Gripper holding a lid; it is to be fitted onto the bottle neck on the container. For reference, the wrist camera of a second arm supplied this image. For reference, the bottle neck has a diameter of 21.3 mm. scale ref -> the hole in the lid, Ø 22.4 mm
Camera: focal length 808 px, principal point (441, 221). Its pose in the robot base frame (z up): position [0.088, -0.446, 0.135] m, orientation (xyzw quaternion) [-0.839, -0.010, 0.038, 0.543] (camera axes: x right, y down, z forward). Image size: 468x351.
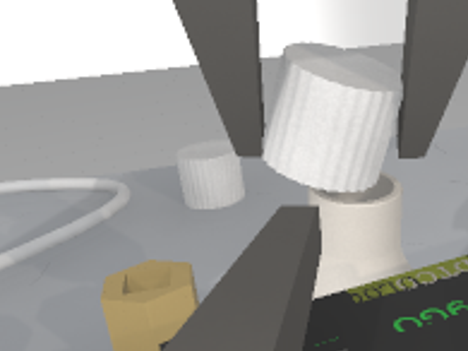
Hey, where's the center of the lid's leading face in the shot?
(319, 163)
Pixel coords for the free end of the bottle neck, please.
(356, 185)
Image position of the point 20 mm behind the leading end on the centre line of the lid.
(342, 79)
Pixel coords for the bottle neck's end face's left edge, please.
(310, 184)
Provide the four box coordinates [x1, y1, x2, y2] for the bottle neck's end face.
[311, 167, 400, 204]
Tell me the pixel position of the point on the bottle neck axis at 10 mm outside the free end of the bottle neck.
(356, 144)
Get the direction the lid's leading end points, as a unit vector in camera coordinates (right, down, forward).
[-0.30, 0.86, 0.42]
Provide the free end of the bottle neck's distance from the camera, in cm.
18.5 cm
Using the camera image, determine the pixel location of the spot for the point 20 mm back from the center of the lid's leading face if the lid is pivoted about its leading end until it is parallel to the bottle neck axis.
(319, 75)
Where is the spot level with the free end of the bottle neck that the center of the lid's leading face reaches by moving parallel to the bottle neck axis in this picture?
(319, 184)
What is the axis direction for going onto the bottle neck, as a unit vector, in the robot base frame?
[-0.12, 0.04, -0.99]
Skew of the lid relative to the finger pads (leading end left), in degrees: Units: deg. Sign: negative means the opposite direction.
14
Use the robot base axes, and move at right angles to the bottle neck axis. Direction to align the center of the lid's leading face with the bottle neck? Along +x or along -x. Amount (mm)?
+x, 8.0 mm
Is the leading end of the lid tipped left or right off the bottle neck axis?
left
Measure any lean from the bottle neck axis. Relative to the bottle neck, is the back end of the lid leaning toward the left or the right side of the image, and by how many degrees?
Toward the right side, 14 degrees
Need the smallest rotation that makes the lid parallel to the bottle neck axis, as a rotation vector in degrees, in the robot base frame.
[2, -14, -1]
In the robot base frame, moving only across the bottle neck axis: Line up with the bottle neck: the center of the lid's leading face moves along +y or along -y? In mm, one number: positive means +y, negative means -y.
1.2
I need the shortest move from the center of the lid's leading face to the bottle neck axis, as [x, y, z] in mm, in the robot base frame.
[8.0, 1.2, -0.9]
